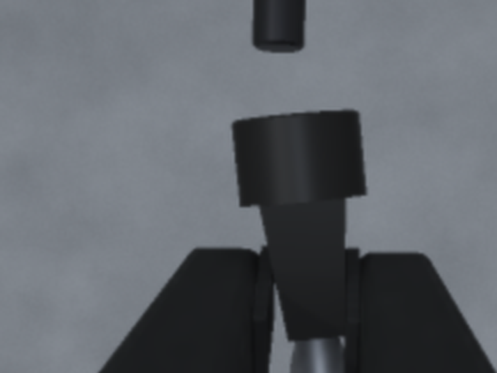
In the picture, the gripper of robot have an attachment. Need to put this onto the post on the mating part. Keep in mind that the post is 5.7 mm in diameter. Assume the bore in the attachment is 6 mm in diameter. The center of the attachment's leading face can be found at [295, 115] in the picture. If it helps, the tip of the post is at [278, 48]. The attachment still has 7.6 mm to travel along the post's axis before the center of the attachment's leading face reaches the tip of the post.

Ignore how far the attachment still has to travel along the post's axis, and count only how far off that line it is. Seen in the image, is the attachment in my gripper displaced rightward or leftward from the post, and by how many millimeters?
Rightward, 2.0 mm

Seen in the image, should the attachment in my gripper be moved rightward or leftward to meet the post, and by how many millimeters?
Leftward, 2.0 mm

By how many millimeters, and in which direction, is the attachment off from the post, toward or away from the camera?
3.6 mm toward the camera

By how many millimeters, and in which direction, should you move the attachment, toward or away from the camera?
3.6 mm away from the camera

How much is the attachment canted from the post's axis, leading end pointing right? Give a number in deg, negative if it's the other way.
-7

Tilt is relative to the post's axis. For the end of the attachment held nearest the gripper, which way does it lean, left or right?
right

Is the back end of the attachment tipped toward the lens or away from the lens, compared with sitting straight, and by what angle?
Away from the lens, 5°

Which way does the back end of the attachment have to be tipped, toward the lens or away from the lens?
Toward the lens
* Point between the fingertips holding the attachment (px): [310, 279]
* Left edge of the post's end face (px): [251, 47]
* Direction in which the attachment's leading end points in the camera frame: [-0.09, -0.99, -0.12]
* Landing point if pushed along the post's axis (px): [297, 43]
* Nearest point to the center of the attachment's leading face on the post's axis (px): [276, 119]
